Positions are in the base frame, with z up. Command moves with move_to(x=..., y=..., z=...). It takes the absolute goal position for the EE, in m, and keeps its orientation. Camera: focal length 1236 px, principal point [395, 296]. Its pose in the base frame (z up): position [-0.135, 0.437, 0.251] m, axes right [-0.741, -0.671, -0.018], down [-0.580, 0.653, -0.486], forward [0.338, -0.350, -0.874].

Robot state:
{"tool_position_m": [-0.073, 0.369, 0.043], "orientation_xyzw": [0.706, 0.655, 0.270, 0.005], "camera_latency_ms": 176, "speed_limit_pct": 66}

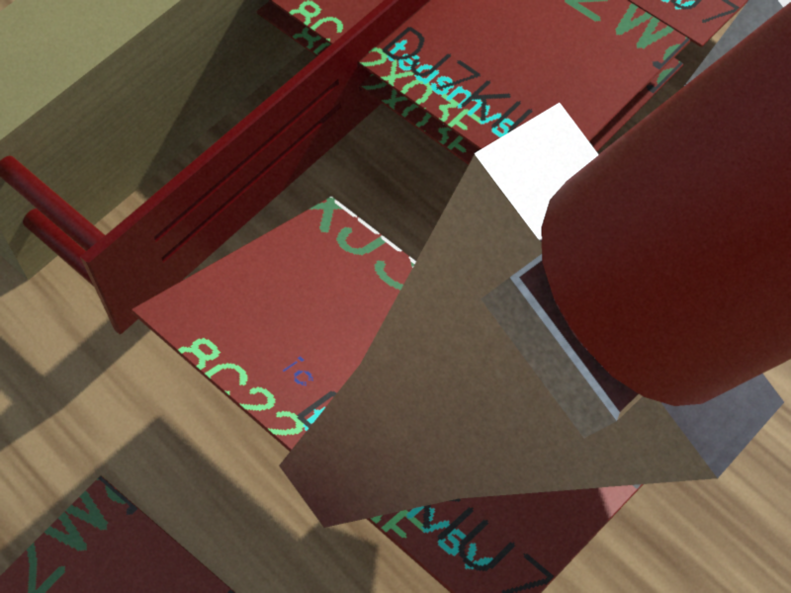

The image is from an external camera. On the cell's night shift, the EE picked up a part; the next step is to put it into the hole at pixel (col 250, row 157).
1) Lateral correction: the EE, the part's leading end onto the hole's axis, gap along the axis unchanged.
move_to(x=-0.073, y=0.347, z=0.030)
